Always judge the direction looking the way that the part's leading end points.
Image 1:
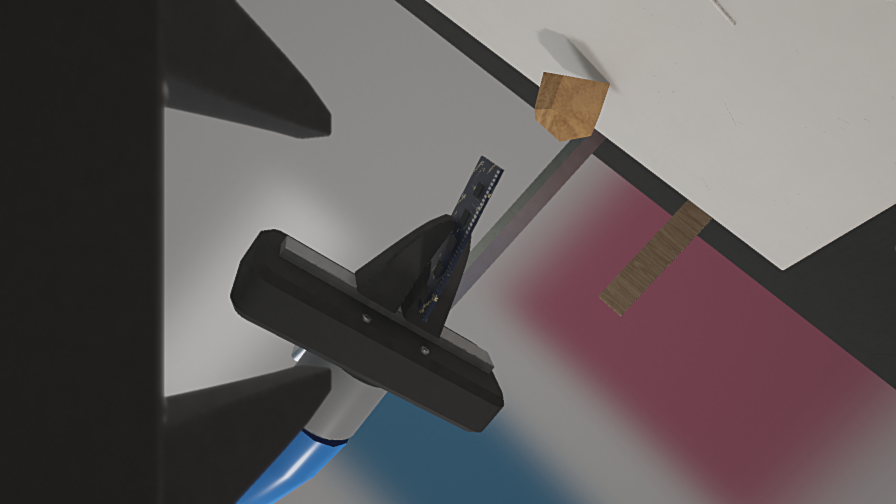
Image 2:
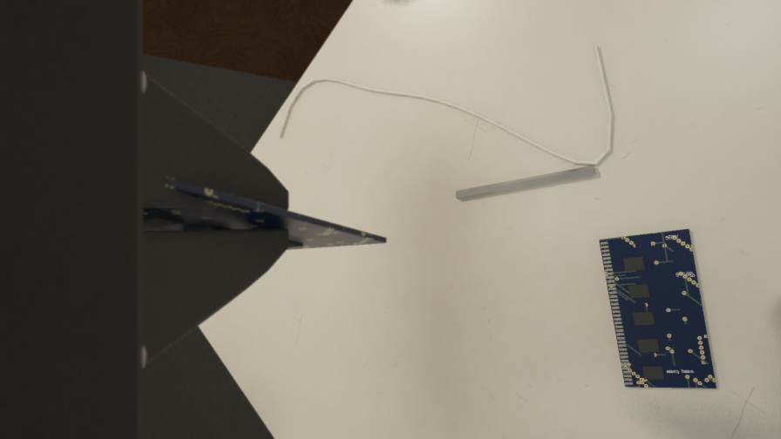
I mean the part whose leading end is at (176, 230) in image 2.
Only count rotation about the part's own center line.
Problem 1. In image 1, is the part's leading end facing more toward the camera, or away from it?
Toward
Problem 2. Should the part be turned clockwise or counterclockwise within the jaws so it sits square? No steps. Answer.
Counterclockwise
